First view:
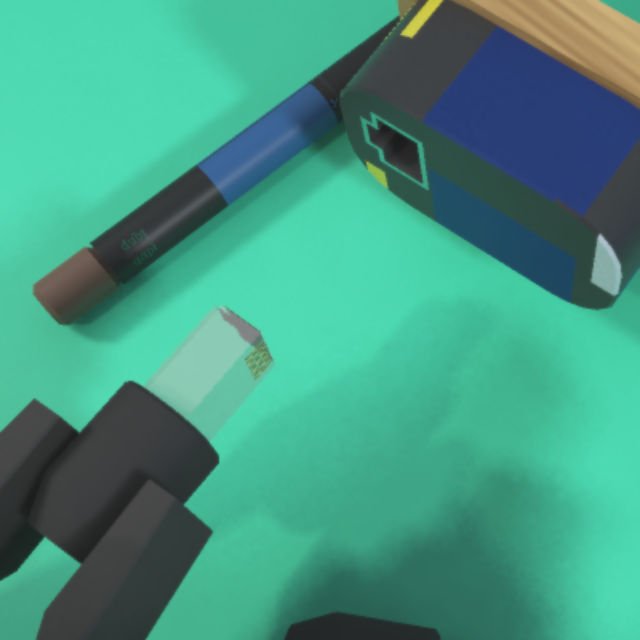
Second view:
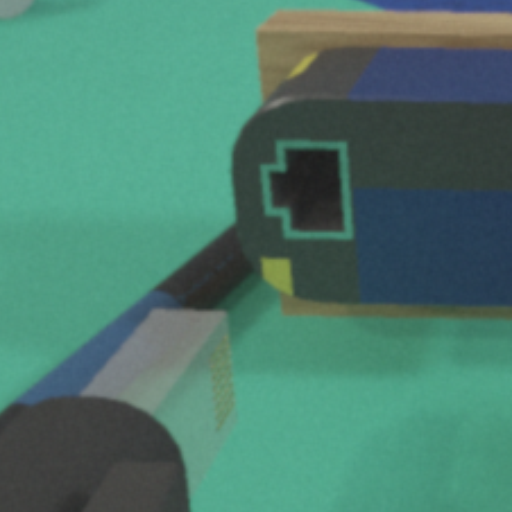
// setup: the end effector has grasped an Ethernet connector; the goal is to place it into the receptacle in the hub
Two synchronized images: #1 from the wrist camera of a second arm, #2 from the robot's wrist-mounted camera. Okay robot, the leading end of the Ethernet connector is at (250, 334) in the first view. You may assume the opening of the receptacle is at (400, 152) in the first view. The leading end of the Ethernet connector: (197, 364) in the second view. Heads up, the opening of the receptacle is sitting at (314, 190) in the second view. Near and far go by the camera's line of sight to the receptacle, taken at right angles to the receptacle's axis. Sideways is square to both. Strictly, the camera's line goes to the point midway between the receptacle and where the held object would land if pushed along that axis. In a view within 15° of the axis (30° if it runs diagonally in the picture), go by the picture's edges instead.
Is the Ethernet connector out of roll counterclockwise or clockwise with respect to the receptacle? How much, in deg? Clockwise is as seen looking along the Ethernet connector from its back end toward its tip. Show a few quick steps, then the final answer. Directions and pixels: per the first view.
Across its tip, its midline runs from (225, 316) to (275, 352)
Matched to the receptacle, that would run from (225, 316) to (275, 352)
So it's rolled about 0°
So: 0°
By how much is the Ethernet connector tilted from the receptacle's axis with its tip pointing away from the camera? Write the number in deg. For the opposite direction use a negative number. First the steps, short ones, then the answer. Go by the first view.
If it were straight, the Ethernet connector would be seen about 80° from end-on
It's seen about 79° from end-on
Its back end leans 80 - 79 = 1° towards the camera, so its tip points away from the camera
So: +1
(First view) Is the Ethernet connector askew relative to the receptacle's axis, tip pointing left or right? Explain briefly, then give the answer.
Tip at (250, 334)
30 mm back along its center line: (97, 509)
If it were straight, that would be at (105, 515)
The difference has a component of 9.8 px left
At about 7.98 px/mm, that's 9.8 / 7.98 = 1.2 mm
Its back end leans asin(1.2 / 30) = 2° that way, so its tip points right
So: Right
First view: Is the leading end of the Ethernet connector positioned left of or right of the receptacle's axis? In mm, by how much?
0.4 mm left
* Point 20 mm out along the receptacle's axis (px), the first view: (316, 257)
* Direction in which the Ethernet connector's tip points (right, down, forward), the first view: [0.59, -0.76, 0.29]
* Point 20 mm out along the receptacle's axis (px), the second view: (256, 283)
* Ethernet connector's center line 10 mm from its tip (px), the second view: (139, 444)
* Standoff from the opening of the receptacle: 34.4 mm
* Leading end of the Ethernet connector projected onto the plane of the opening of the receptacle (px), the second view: (314, 181)
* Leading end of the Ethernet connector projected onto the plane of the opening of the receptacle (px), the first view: (400, 147)
